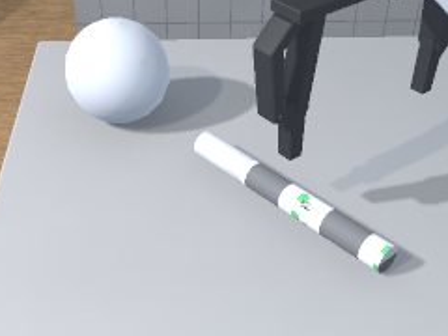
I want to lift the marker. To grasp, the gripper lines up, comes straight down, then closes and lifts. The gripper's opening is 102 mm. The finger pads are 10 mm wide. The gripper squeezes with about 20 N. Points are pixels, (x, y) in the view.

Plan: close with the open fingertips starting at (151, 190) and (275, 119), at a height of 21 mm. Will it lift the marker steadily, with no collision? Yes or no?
No
